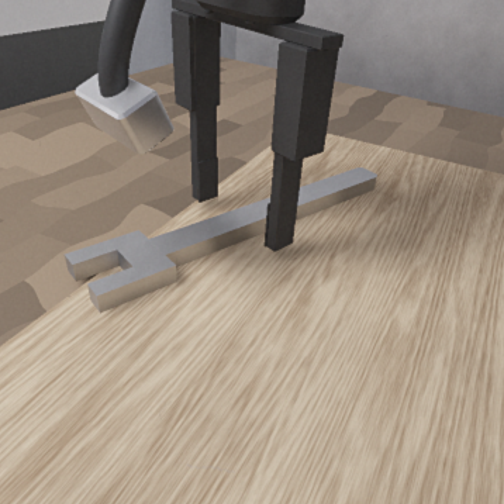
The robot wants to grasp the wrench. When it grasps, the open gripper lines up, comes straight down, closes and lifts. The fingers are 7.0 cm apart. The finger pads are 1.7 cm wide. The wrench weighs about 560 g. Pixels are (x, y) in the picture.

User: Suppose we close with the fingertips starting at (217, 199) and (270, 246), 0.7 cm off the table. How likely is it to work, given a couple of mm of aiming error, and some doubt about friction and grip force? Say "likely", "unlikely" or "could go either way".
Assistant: likely
